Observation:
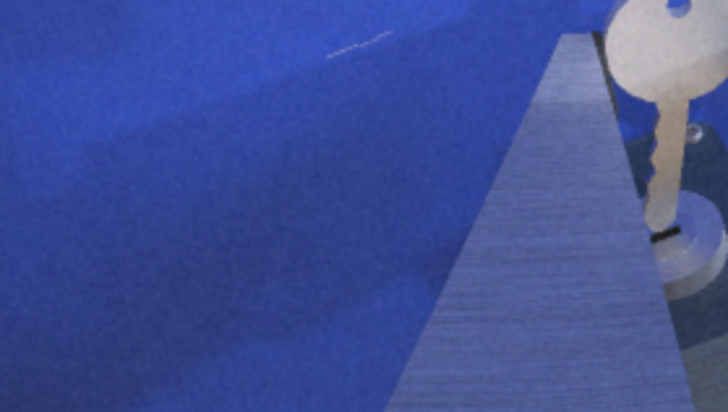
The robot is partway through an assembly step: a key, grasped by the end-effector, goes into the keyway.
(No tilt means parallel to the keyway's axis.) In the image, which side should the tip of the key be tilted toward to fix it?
Right
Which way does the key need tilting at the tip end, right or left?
Right
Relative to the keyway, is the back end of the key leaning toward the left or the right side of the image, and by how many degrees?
Toward the right side, 16.8 degrees
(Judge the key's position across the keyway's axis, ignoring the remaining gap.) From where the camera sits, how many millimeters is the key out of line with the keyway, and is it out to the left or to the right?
1 mm, to the left
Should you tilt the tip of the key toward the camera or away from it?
away
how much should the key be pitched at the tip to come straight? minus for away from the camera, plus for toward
-1.8°
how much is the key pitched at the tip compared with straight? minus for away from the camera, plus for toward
+1.8°
